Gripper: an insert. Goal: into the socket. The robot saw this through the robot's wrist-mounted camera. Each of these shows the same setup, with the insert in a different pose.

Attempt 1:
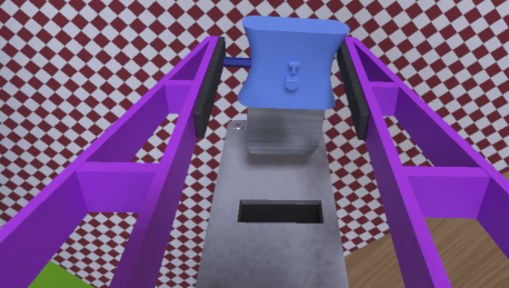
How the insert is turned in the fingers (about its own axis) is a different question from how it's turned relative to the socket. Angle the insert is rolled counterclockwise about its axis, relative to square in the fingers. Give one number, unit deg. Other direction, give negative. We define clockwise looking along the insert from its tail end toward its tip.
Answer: 5
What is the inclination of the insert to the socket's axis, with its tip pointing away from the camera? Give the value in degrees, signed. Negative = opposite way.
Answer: 1
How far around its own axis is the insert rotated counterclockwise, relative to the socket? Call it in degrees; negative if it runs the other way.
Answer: 4
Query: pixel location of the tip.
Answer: [280, 149]
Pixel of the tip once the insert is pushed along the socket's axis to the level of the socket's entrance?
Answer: [280, 185]
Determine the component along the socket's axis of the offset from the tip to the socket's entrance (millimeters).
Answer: 18.3 mm

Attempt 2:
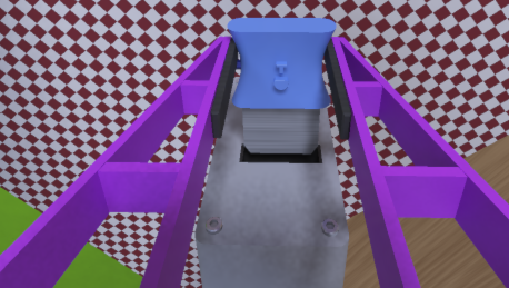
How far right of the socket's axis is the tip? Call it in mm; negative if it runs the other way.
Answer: 0.0
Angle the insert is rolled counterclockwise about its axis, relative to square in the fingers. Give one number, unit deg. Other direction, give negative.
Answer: 0
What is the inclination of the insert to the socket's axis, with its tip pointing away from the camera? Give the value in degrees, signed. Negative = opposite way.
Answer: 0
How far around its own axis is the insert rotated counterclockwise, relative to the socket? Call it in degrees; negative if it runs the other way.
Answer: 0
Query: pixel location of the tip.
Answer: [280, 148]
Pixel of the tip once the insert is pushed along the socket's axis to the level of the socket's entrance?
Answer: [280, 153]
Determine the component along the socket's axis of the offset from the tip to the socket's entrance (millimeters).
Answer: 2.3 mm

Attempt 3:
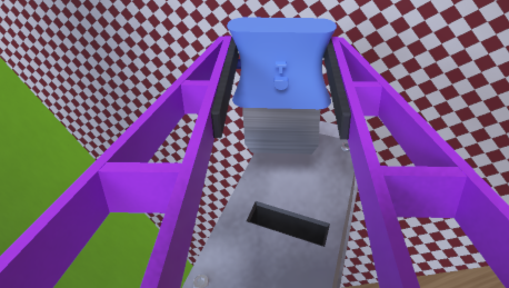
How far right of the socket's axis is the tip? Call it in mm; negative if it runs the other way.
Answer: -2.7
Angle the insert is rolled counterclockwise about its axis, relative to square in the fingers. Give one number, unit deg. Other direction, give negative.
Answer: -2
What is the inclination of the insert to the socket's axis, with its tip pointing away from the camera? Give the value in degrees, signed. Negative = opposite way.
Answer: 0
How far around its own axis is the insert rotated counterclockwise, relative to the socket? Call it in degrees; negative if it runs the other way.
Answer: 16
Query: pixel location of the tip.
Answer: [281, 148]
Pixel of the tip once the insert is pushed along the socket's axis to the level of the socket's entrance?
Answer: [281, 199]
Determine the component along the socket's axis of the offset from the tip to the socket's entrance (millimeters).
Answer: 27.0 mm

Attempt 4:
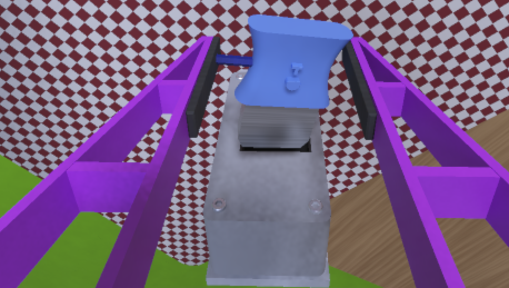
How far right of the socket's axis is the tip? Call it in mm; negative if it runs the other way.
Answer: -2.0
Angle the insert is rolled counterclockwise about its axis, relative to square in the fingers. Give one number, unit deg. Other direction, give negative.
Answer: 10
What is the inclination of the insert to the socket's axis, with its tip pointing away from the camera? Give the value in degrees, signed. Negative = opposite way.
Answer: 0
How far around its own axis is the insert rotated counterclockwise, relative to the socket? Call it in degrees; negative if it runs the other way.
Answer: 10
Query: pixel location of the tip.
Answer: [270, 142]
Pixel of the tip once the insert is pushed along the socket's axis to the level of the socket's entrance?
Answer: [271, 170]
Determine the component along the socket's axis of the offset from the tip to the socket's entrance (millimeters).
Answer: 15.4 mm

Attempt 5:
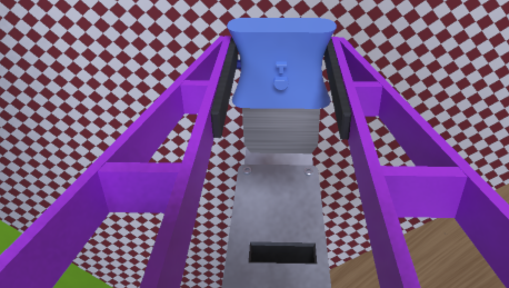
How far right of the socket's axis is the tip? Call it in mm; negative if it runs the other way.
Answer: -1.1
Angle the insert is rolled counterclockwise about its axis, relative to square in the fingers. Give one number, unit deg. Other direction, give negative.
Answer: 0
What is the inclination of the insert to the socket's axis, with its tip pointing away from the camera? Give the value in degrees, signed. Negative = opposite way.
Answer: 0
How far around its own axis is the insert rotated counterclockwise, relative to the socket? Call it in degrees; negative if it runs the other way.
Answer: 0
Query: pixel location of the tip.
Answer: [280, 148]
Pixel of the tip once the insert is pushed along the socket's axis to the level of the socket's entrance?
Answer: [280, 257]
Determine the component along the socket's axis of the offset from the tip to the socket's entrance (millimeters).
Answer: 64.4 mm

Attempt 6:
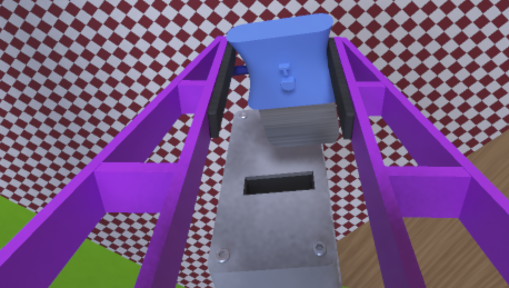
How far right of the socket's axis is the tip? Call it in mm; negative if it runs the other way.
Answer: 13.5
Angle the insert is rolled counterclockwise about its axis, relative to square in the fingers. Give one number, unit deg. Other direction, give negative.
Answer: -4
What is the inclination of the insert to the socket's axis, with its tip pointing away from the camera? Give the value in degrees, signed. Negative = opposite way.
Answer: 4
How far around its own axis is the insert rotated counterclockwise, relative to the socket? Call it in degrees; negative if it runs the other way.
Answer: -5
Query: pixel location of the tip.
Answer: [305, 140]
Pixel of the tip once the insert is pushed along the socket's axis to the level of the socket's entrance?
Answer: [312, 190]
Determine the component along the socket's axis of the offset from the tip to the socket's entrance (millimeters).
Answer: 27.8 mm

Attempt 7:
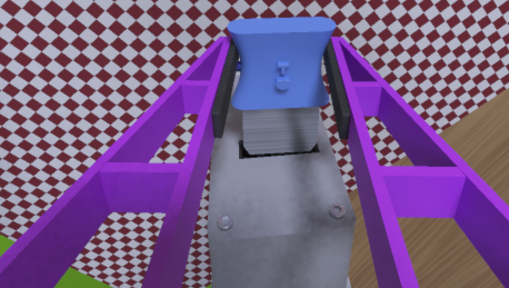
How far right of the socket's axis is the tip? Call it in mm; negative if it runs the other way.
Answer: 0.4
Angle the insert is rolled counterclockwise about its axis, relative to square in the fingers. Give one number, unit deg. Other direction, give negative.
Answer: 6
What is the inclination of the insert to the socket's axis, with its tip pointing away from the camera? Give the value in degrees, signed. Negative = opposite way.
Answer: 0
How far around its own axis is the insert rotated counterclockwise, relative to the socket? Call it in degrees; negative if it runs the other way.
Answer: -2
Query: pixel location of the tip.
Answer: [279, 147]
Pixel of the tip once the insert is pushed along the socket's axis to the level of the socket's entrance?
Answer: [279, 152]
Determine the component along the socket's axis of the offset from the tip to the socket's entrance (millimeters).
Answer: 2.3 mm

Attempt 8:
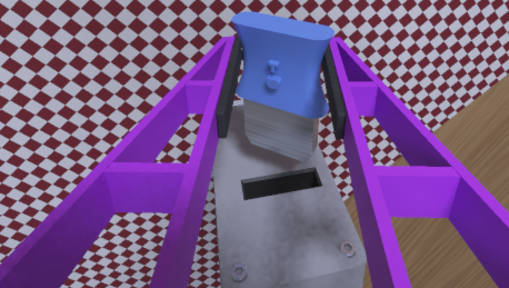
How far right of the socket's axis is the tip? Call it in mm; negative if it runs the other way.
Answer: -0.3
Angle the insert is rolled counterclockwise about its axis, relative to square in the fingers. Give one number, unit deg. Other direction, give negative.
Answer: -25
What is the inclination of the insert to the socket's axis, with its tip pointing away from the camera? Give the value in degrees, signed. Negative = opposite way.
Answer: 0
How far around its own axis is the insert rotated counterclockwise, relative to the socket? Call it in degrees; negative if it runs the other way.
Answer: -37
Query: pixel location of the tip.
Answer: [280, 148]
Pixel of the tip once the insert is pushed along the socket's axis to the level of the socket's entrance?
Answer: [280, 178]
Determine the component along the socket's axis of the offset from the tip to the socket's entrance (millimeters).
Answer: 15.6 mm
